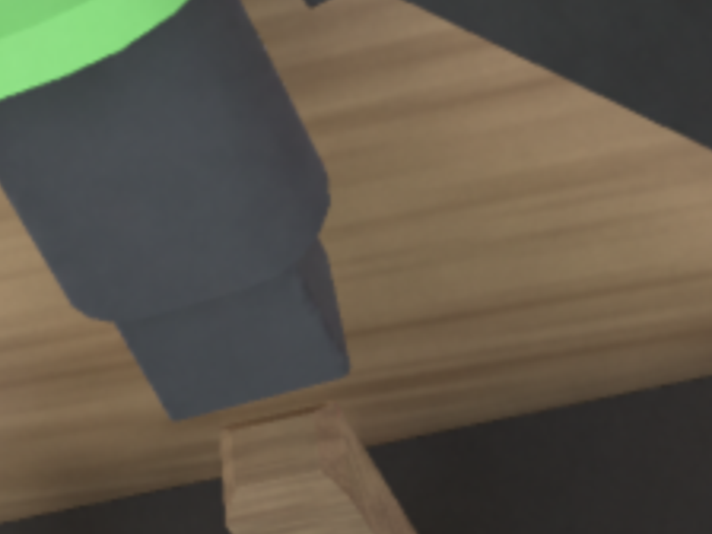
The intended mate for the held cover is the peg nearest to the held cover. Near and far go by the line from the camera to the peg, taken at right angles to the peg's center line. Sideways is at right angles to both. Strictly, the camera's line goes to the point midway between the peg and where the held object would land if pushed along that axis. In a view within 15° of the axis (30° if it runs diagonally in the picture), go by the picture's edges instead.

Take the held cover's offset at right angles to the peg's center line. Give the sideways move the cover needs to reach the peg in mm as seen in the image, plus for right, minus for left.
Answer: -4 mm

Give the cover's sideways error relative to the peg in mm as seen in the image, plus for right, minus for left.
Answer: +4 mm

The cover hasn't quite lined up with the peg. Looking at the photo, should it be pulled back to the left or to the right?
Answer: It should be pulled back to the left.

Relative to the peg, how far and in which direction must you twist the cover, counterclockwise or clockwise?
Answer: Twist it 2° clockwise.

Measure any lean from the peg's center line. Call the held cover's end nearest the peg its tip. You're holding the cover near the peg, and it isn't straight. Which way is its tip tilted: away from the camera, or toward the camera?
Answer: toward

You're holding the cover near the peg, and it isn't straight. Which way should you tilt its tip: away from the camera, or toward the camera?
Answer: away

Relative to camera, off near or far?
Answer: Far
